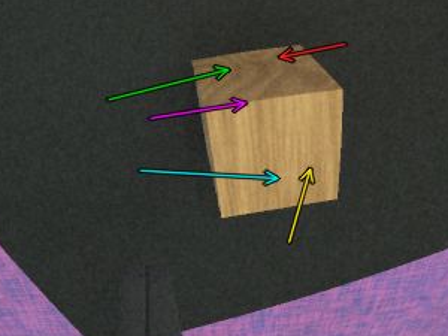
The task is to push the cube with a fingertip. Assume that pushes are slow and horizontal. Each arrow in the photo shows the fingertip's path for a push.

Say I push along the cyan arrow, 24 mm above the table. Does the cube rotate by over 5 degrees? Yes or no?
Yes
